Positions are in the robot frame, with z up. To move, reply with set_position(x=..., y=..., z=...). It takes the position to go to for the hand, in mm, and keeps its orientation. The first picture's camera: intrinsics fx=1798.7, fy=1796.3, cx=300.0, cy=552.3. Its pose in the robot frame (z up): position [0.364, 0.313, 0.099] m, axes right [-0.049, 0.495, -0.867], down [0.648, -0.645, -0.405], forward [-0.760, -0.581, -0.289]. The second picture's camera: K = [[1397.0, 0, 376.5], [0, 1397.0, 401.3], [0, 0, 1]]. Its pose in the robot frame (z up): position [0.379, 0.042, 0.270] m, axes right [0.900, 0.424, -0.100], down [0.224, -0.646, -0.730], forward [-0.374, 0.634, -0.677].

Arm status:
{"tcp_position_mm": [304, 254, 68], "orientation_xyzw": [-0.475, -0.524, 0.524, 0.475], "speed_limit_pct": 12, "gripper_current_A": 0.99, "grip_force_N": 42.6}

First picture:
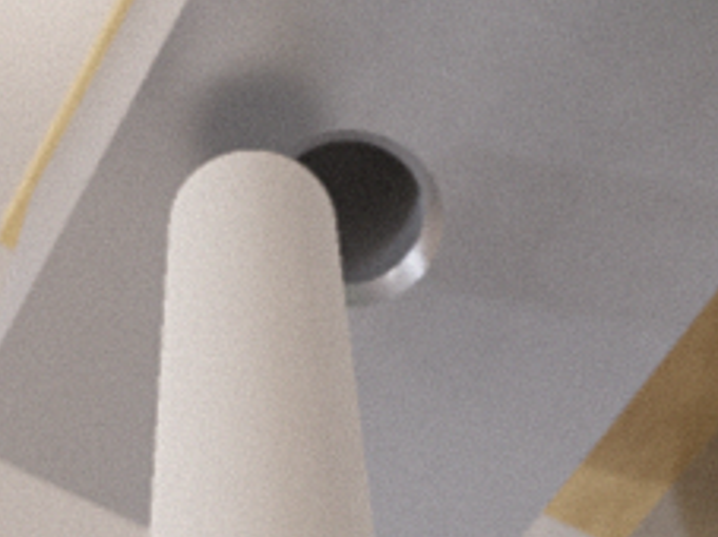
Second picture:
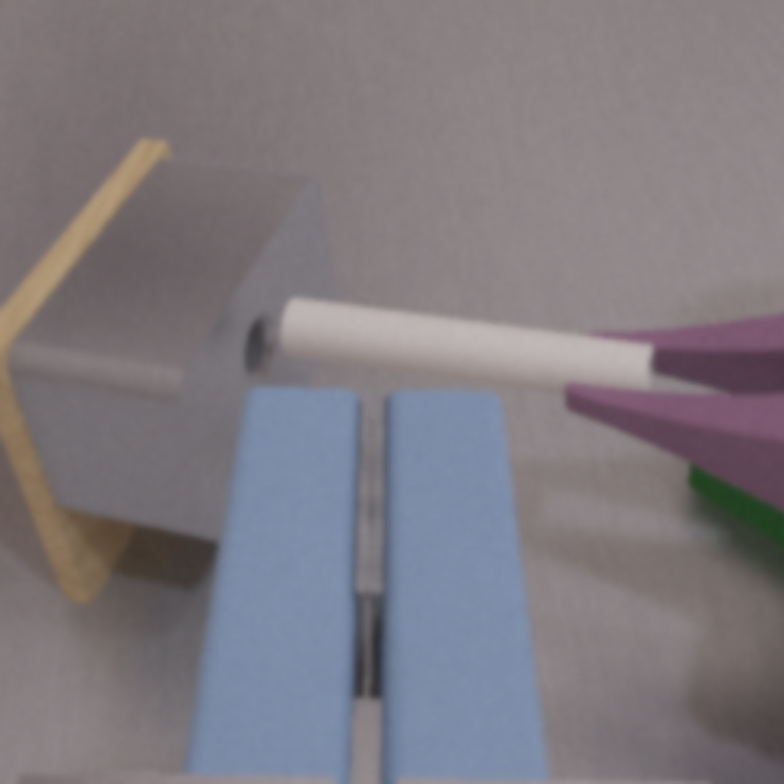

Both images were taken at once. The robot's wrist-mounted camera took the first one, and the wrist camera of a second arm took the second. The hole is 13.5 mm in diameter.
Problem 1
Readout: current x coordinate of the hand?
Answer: 304 mm
